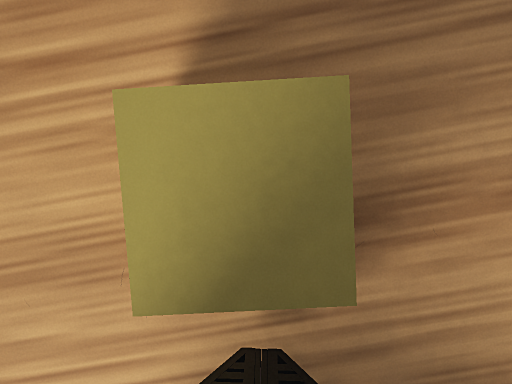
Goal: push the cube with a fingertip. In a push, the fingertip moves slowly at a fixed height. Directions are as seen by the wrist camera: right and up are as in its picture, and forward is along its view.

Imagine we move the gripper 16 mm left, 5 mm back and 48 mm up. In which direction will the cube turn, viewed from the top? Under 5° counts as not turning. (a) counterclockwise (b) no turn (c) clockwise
c

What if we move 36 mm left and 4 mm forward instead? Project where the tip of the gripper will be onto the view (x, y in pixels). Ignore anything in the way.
[165, 352]
